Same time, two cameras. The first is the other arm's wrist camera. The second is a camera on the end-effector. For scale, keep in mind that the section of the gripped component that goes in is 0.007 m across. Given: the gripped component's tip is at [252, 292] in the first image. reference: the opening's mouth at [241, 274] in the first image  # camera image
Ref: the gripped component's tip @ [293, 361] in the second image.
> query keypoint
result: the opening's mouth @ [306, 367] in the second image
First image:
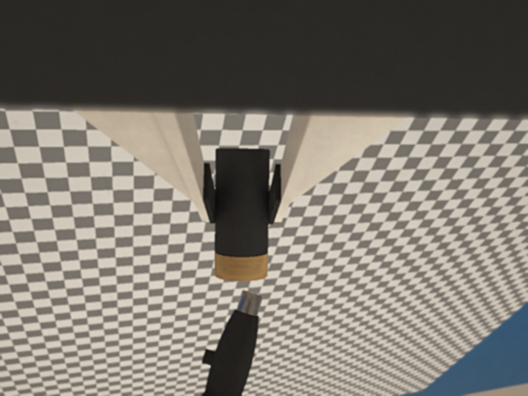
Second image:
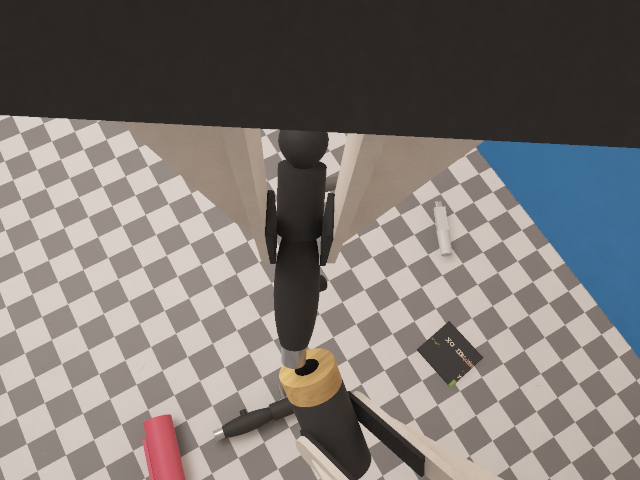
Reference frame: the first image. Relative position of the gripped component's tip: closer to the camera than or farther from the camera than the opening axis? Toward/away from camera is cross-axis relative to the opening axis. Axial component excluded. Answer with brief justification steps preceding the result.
The first image: tip at [252, 292], opening at [241, 274]
The second image: tip at [293, 361], opening at [306, 367]
Let g be the gap along the axis, d the offset away from the first image's camera, and s the offset to the right in the first image
s ≈ 3.8 mm
In the first image it looks 5.6 mm out along the axis: 0.97 g - 0.24 d = 5.6
In the second image it looks 2.8 mm out along the axis: 0.82 g + 0.52 d - 0.24 s = 2.8
Solving: g = 5.4 mm, d = -1.4 mm
Final answer: Closer

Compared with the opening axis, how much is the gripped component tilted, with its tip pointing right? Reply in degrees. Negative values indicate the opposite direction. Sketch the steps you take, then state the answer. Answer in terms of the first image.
Tip at [252, 292]
30 mm back along its center line: [224, 388]
If it were straight, that would be at [251, 384]
The difference has a component of 26.7 px left
At about 3.19 px/mm, that's 26.7 / 3.19 = 8.4 mm
Its rear end leans asin(8.4 / 30) = 16° that way, so its tip points right
Final answer: 16

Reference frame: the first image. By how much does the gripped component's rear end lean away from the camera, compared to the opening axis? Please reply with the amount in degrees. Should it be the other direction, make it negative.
-13
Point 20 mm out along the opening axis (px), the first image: [240, 335]
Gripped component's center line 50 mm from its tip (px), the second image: [301, 195]
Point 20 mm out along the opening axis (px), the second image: [284, 311]
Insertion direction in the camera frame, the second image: [0.30, 0.86, 0.41]
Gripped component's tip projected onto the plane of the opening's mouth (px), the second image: [299, 376]
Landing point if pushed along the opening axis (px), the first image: [253, 275]

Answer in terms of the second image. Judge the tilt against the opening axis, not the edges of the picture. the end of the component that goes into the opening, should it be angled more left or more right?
right

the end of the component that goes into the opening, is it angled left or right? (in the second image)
left
